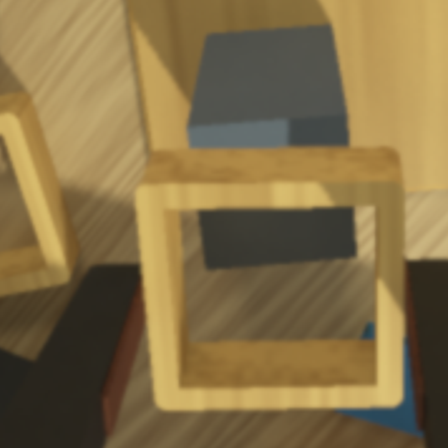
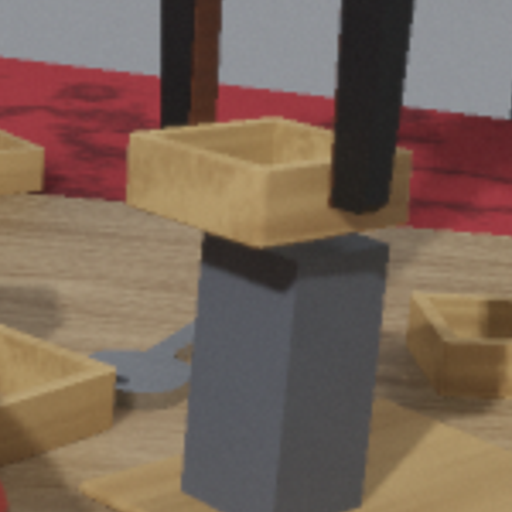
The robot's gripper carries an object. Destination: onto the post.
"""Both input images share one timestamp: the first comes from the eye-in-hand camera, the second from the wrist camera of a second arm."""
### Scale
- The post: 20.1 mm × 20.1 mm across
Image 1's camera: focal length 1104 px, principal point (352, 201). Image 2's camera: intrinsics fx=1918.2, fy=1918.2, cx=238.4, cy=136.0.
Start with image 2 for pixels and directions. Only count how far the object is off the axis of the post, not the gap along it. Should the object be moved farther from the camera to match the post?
Yes
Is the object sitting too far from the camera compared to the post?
No
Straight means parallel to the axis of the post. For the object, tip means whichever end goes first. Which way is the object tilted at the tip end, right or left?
Right
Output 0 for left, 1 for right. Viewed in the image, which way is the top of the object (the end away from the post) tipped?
0
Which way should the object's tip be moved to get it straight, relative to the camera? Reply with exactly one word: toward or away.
away
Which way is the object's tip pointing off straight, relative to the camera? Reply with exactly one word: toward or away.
toward
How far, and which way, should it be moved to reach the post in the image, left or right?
4.9 mm right
